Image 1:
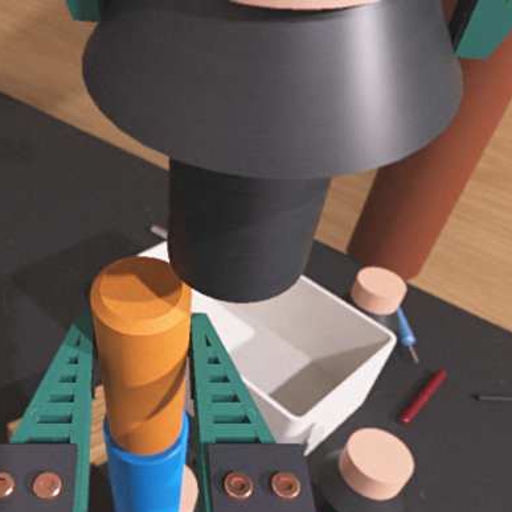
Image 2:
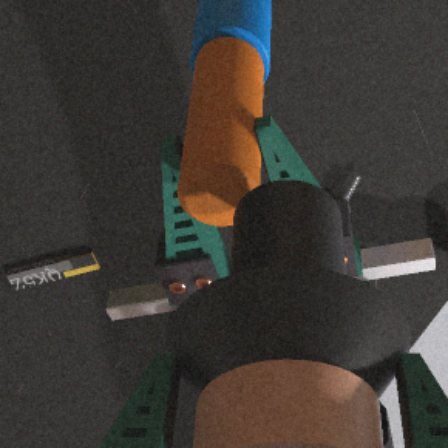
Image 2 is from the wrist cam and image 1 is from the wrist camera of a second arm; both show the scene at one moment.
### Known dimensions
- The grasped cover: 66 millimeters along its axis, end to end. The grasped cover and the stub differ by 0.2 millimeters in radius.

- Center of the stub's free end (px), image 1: [141, 287]
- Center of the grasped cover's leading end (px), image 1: [235, 250]
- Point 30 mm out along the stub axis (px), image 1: [137, 163]
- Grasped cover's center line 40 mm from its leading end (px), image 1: [271, 31]
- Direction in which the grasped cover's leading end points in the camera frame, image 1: [0.02, 0.59, 0.80]
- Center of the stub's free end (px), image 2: [218, 201]
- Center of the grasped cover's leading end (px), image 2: [287, 221]
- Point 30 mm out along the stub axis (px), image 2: [210, 295]
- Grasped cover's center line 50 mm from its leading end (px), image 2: [288, 407]
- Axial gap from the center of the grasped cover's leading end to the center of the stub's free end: 10.6 mm
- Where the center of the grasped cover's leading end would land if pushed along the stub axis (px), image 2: [287, 190]
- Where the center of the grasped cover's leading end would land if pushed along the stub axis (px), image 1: [229, 287]
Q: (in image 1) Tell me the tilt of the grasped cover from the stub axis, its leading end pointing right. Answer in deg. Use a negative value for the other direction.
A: 0
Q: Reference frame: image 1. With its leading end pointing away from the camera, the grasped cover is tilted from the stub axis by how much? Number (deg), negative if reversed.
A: 0
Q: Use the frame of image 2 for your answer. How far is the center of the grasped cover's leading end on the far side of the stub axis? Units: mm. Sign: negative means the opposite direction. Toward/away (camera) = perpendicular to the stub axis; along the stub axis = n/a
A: -4.6
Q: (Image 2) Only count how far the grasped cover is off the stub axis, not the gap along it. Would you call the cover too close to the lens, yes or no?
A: Yes
